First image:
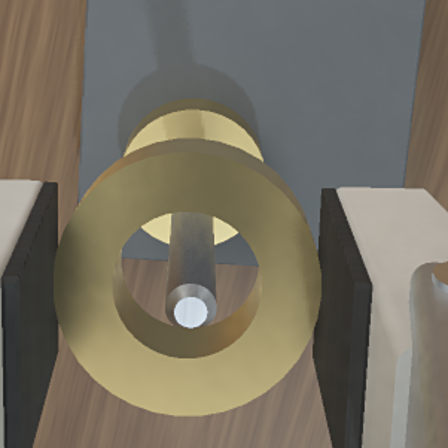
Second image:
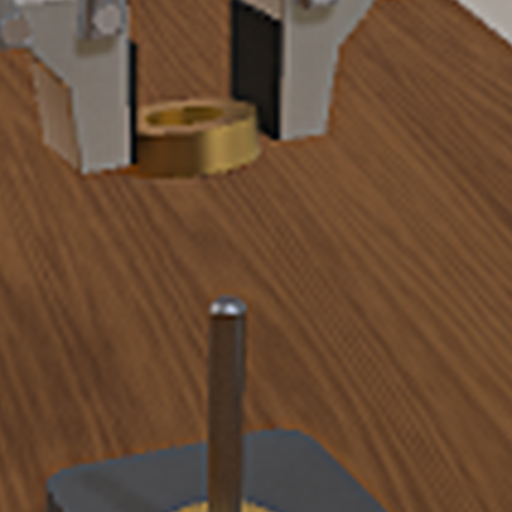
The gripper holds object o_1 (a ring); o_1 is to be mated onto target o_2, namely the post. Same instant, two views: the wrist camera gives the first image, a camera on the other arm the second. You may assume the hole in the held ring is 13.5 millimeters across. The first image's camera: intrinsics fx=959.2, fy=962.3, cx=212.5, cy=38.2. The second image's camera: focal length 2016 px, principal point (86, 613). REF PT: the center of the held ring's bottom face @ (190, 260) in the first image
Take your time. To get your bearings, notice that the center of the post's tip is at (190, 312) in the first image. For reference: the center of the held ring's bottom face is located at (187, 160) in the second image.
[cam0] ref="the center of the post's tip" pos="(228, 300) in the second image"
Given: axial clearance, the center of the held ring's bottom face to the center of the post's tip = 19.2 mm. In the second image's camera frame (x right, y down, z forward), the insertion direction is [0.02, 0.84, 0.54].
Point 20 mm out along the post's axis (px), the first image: (189, 410)
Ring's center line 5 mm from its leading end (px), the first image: (187, 277)
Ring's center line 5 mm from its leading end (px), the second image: (185, 130)
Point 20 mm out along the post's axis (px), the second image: (229, 185)
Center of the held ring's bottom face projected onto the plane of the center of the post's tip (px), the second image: (187, 267)
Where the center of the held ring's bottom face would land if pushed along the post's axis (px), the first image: (191, 189)

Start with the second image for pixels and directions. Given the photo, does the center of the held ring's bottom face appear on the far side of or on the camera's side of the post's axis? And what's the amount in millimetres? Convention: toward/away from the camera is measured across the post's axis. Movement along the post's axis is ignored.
14.0 mm to the far side

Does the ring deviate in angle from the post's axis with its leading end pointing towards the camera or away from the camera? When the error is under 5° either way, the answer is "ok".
Towards

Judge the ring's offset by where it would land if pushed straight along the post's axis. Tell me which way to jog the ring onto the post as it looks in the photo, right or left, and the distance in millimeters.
Right, 7.0 millimeters

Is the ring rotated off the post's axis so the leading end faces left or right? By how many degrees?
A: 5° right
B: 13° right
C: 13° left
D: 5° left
A

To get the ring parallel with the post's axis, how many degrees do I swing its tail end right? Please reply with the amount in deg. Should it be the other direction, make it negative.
5

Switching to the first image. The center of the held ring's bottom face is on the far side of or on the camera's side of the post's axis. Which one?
Camera's side

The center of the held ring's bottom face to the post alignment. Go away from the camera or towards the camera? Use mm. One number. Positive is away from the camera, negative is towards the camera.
15.7
